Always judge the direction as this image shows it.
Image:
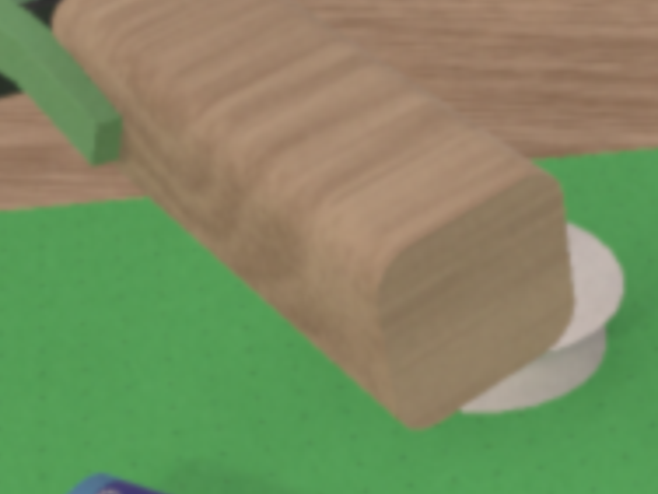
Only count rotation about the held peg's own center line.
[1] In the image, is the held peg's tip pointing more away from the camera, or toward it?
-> Toward
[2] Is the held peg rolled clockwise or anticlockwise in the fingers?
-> Anticlockwise
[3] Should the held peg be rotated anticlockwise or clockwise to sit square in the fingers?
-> Clockwise
